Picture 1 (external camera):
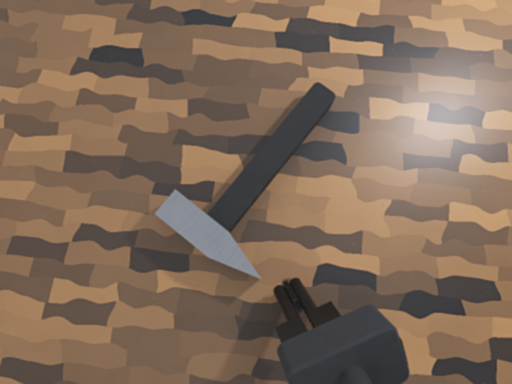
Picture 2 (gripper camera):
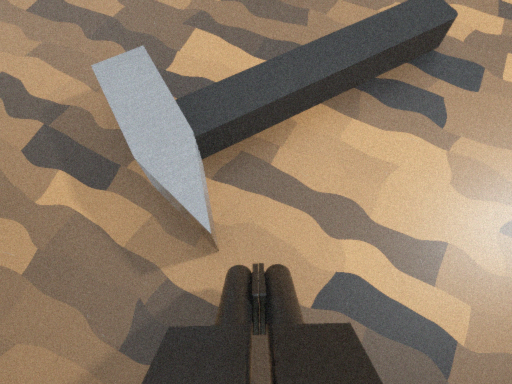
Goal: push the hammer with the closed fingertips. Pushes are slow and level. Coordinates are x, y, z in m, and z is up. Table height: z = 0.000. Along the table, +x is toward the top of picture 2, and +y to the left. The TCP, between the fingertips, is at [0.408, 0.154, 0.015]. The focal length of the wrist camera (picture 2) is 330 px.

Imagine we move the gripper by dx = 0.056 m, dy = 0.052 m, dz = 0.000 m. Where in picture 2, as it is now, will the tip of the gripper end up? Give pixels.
[153, 165]

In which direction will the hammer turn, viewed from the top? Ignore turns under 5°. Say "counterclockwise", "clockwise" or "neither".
clockwise
